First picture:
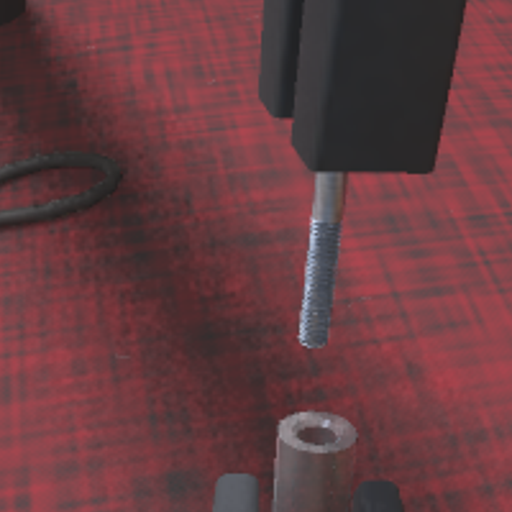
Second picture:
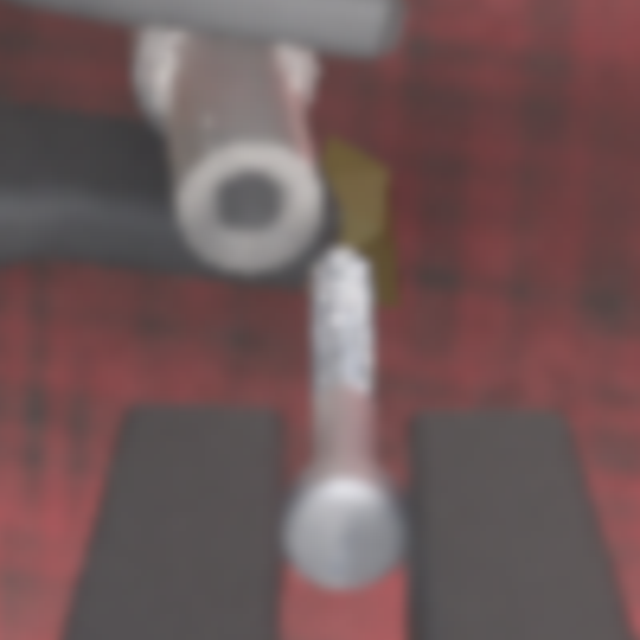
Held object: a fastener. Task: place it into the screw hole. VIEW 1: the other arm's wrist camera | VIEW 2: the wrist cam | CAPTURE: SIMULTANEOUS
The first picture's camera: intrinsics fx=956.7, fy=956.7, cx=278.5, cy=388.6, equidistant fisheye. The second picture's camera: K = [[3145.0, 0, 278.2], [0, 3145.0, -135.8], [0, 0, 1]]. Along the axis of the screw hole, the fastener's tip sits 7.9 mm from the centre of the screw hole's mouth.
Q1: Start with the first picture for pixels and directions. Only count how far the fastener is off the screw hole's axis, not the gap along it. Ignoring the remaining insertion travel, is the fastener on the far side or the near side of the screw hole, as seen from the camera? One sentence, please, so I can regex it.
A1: It is on the far side.
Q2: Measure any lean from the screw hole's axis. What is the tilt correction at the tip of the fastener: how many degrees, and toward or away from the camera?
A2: 6° toward the camera
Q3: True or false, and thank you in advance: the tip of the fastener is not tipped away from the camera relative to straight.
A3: False
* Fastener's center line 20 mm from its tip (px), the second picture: (344, 481)
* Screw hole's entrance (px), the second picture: (250, 207)
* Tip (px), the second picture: (341, 275)
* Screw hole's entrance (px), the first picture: (317, 431)
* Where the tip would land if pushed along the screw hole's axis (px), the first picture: (307, 410)
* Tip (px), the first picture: (313, 341)
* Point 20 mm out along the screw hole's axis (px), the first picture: (333, 239)
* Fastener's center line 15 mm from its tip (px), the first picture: (329, 201)
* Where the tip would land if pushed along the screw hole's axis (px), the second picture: (325, 206)
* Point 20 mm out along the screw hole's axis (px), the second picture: (284, 394)
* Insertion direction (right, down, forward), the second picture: [-0.09, -0.36, 0.93]
